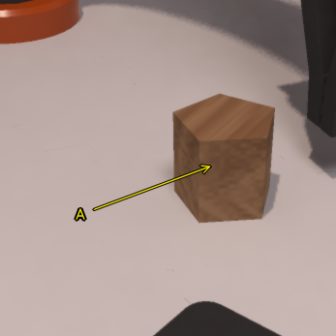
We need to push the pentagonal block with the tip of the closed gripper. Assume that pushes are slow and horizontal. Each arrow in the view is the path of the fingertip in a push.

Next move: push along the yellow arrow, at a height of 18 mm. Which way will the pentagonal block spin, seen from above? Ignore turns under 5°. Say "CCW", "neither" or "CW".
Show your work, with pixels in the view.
The push goes from (93, 209) to (209, 166).
In the view, it goes mostly right.
The center of mass is at (225, 158).
The push's line passes through the center of mass.
Pushing right, through the center of mass, slides it with almost no turn.
Answer: neither
